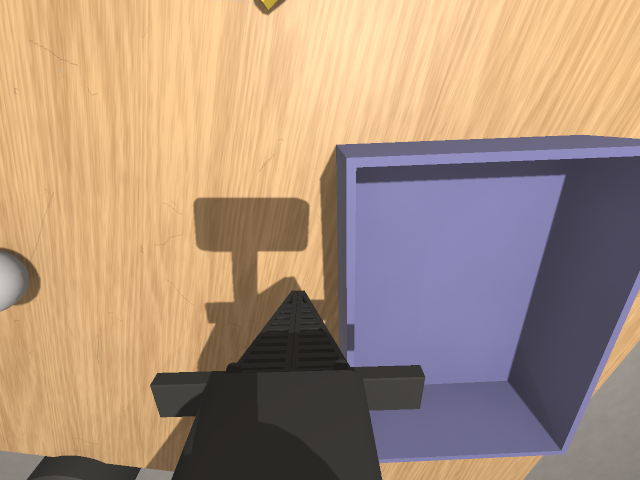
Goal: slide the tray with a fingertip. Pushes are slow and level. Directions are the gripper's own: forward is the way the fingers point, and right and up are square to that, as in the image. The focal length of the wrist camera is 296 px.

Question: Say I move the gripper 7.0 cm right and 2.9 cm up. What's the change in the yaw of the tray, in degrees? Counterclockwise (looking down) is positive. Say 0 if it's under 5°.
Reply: -22
